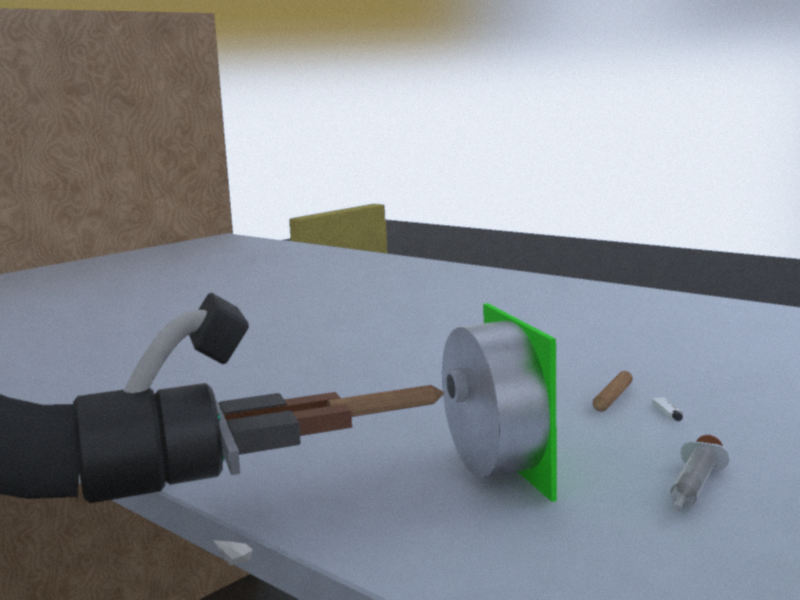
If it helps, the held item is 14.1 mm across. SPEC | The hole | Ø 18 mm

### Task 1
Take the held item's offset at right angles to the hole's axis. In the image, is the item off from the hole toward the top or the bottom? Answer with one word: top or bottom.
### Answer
bottom
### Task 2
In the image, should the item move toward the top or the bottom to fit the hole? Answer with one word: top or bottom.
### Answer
top
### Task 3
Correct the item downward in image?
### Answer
No
